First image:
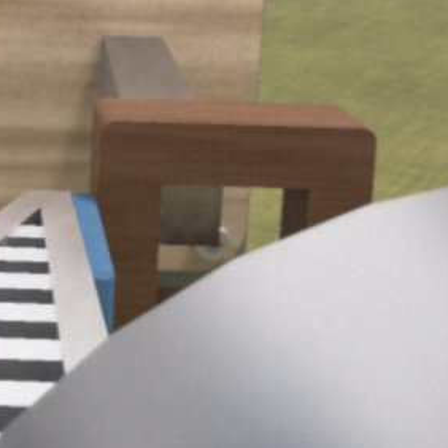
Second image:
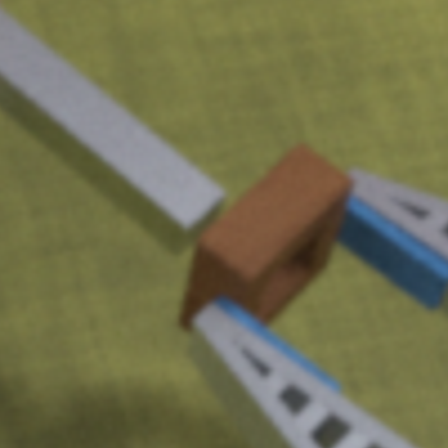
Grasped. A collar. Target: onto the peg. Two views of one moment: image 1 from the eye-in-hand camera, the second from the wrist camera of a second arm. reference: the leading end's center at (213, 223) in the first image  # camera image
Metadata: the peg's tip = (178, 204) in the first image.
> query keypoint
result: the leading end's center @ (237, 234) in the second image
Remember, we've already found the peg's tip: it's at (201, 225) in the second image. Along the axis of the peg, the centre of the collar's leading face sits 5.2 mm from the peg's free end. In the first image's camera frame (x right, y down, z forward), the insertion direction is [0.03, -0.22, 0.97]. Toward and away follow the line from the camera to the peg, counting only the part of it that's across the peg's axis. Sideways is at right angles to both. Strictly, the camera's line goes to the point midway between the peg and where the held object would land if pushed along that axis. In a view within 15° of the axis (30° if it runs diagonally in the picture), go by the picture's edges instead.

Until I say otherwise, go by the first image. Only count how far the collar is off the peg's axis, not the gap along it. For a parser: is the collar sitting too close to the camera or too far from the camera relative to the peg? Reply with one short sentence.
It is too far from the camera.
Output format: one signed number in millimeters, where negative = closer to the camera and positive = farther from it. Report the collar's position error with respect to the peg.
1
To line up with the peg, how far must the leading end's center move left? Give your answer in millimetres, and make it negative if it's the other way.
3
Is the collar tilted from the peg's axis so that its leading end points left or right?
left
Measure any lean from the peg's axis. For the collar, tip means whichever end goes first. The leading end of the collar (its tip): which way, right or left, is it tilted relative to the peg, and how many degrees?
Left, 2.1°
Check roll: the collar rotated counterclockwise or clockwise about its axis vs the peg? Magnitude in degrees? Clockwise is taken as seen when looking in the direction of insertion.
0.0°
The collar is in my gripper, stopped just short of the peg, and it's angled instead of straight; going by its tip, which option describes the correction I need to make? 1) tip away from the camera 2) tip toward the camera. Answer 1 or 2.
2
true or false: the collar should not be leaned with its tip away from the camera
true
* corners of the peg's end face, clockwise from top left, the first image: (137, 162), (225, 165), (219, 246), (133, 243)
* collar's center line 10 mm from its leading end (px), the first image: (229, 254)
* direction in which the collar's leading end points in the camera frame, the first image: [0.01, -0.16, 0.99]
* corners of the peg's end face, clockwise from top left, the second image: (187, 228), (226, 193), (215, 223), (177, 257)
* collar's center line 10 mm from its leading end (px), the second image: (285, 270)
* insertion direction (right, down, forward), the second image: [-0.71, -0.64, 0.29]
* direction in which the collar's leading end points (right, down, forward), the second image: [-0.72, -0.60, 0.34]
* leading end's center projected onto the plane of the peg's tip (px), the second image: (213, 215)
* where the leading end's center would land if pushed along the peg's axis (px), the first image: (206, 206)
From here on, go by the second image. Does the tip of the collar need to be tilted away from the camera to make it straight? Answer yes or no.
no
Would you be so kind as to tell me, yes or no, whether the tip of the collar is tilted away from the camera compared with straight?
Yes
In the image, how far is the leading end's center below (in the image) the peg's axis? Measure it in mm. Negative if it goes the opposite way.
-3
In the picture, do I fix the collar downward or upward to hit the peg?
Fix it downward in the picture.
